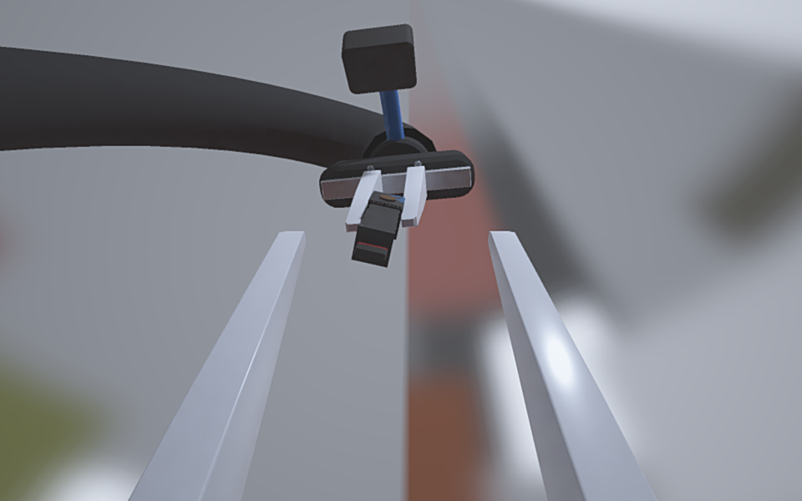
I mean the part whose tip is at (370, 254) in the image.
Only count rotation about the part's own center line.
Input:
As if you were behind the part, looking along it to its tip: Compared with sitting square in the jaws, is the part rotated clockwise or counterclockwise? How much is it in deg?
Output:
18° counterclockwise
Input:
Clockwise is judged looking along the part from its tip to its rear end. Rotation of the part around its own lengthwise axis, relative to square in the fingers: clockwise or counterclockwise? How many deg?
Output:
18° clockwise
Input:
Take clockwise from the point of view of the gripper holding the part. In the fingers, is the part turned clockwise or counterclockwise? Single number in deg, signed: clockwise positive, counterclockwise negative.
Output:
-18
